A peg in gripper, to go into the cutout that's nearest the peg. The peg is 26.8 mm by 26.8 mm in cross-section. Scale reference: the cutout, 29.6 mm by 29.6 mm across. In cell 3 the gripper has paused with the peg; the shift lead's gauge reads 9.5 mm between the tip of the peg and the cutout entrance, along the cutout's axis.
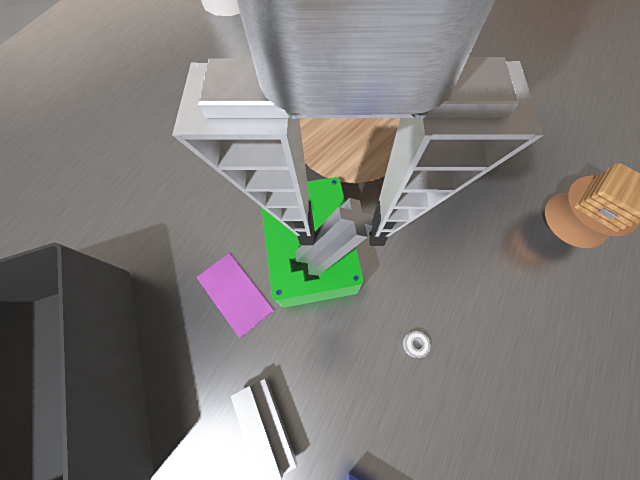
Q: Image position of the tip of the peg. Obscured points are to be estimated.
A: (311, 258)
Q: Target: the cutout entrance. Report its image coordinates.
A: (309, 261)
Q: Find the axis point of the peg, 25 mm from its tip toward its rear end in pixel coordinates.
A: (328, 243)
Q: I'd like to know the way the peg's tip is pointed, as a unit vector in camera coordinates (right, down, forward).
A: [-0.50, 0.46, 0.73]
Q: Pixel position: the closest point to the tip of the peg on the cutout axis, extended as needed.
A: (308, 257)
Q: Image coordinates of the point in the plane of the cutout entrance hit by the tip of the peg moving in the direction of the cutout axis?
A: (312, 262)
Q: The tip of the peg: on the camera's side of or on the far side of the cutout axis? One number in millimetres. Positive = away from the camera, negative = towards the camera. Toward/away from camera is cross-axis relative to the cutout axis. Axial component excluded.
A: -1
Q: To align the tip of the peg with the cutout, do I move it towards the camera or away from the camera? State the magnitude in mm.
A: 1 mm away
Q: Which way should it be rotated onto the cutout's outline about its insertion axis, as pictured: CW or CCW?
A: CCW
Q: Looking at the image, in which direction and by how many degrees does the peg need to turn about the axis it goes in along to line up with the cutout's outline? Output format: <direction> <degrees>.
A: counterclockwise 5
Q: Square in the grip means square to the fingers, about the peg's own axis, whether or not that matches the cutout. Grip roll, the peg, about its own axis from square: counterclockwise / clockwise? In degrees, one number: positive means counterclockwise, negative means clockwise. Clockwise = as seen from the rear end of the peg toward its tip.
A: 9
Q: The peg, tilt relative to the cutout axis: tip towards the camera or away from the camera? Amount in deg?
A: 3° towards
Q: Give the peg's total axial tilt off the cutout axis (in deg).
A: 33
